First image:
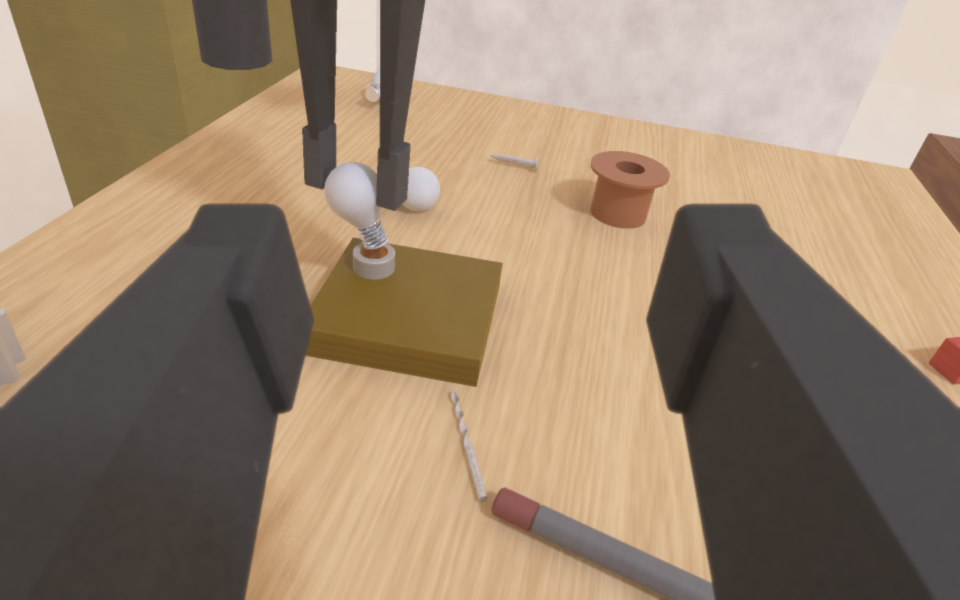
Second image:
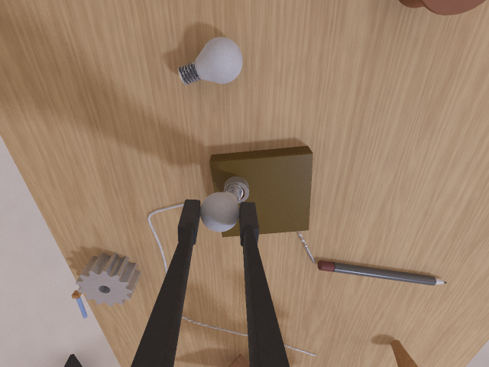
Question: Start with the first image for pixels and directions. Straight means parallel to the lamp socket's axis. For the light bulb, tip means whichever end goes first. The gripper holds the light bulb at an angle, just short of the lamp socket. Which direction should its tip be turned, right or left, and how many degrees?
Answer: Left, 21.7 degrees
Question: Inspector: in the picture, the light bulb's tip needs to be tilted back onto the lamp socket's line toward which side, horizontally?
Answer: Left
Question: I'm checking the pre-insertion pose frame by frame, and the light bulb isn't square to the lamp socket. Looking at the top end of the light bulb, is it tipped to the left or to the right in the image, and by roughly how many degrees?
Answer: To the left, about 21.7°
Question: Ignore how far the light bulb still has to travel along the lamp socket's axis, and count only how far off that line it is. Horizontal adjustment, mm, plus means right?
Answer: -1.3 mm
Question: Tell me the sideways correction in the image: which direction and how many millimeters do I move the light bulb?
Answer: Left, 1.3 mm
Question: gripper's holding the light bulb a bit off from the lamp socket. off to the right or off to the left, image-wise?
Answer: to the right
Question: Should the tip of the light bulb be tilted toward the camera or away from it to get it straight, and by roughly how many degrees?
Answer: Away from the camera, 8.0°
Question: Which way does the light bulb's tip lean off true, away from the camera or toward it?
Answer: Toward
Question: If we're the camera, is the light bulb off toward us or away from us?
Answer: away from us
